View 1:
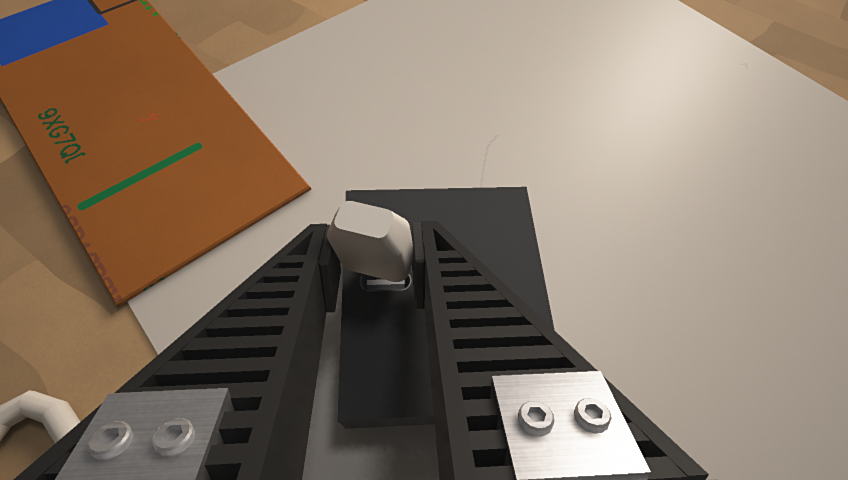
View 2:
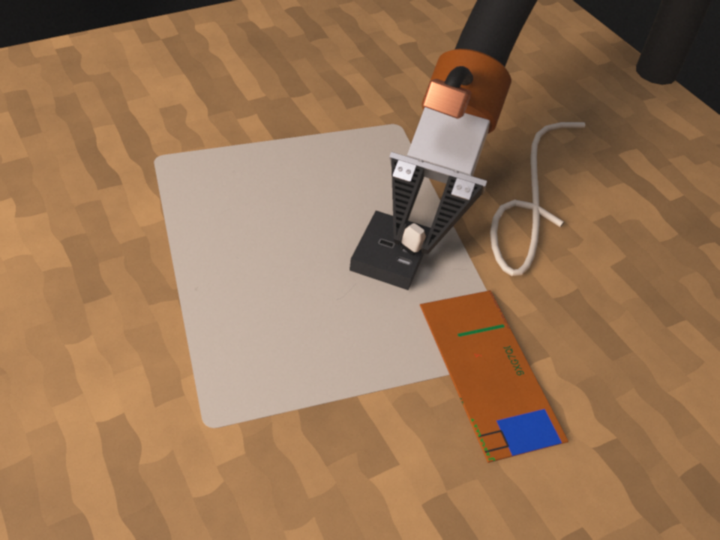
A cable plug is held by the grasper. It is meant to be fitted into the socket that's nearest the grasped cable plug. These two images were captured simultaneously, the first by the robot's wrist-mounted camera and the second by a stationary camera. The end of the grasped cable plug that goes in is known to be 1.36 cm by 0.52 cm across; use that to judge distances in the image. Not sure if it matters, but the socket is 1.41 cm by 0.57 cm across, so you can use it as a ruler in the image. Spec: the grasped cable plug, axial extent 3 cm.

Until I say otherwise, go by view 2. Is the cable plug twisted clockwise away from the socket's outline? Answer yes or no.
Yes
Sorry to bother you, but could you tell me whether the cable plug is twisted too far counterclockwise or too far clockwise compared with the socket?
Clockwise
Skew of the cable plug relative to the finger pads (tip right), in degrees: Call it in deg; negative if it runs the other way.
-6
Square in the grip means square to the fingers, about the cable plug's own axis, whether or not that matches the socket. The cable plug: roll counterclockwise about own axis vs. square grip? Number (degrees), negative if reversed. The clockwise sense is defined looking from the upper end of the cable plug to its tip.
-19
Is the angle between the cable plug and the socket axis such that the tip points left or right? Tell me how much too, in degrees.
Left, 6°
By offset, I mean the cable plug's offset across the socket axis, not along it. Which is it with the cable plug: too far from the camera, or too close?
Too close to the camera, 2 mm.
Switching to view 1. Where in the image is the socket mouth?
[385, 280]
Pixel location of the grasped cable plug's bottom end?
[382, 270]
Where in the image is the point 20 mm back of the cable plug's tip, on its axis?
[371, 239]
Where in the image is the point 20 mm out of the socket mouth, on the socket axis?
[382, 248]
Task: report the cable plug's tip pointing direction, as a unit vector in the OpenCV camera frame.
[0.06, 0.44, 0.90]
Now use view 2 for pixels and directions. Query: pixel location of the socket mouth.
[408, 250]
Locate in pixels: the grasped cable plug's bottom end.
[409, 250]
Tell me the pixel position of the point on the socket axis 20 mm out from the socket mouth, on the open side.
[411, 236]
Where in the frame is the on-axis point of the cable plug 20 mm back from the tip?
[414, 236]
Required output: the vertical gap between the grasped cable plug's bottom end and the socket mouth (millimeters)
2 mm
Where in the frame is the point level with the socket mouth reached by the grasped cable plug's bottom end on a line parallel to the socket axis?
[408, 252]
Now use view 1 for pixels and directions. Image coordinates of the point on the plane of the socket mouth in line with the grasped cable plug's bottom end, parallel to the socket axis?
[383, 273]
